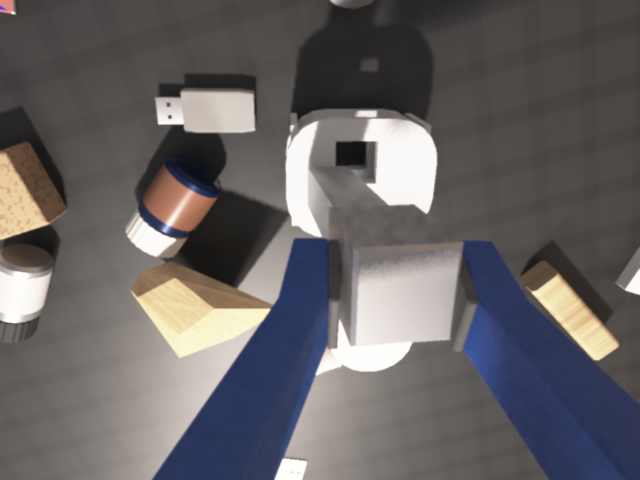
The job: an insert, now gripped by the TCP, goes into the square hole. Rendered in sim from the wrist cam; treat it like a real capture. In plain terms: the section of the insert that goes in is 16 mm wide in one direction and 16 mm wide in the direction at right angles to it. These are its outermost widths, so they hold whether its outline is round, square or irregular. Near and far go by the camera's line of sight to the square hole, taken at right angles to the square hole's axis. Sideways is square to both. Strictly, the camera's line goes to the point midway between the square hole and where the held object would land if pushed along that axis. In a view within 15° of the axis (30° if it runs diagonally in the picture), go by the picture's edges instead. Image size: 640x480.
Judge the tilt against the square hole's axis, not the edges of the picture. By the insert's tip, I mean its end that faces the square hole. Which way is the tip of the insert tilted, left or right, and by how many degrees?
Left, 6 degrees
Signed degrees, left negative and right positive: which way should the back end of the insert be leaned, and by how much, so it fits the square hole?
-6°
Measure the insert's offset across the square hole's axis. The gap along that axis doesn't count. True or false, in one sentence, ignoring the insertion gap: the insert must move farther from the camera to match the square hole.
False, it must not move farther from the camera.
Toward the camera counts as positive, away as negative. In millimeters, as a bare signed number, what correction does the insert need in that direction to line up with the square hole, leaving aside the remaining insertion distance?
4
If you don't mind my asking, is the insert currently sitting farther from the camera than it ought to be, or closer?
farther
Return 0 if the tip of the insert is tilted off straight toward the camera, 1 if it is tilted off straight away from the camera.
1
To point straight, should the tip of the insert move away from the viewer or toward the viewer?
toward
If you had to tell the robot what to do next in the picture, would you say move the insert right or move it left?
I'd say move it right.
